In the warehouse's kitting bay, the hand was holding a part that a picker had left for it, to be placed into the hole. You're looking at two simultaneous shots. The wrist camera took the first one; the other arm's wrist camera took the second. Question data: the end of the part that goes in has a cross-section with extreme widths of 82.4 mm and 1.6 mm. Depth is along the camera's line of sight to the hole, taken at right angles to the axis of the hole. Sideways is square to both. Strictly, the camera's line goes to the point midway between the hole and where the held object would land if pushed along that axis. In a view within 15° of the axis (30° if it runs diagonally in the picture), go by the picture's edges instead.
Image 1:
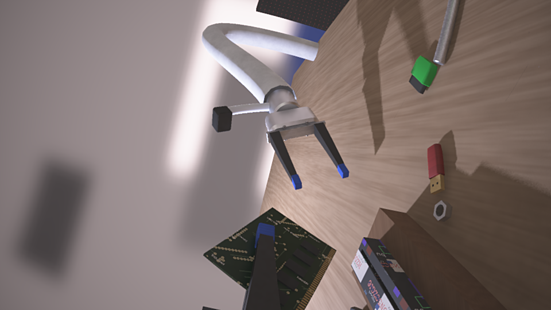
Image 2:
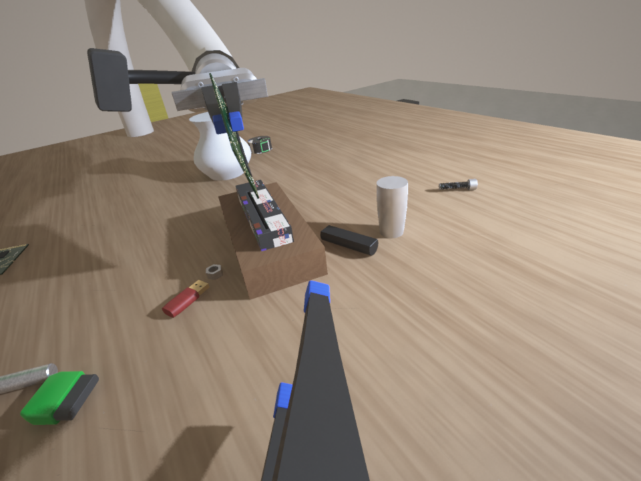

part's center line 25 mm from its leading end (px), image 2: (236, 140)

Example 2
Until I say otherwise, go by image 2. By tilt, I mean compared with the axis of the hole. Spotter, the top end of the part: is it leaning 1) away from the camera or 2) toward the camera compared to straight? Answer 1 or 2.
2
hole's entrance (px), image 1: (381, 283)
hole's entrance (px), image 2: (256, 208)
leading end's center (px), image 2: (246, 161)
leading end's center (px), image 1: (320, 280)
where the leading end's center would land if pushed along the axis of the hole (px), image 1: (382, 286)
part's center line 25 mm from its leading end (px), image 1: (286, 257)
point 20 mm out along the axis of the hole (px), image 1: (354, 281)

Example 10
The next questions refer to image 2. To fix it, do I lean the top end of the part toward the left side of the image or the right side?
Right side

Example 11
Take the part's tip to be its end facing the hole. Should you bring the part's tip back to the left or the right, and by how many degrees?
The left, 9°
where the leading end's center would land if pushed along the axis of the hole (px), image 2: (257, 206)
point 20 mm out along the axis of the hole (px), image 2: (251, 187)

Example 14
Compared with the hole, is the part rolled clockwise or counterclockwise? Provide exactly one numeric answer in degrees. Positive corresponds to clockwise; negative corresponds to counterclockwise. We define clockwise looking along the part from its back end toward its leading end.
5

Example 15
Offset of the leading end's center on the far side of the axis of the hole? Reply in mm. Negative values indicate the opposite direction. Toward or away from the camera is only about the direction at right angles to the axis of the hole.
2

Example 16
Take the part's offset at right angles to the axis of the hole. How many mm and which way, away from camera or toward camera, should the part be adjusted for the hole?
2 mm toward the camera.

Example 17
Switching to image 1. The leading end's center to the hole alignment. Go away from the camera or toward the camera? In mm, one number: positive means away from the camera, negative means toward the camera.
1
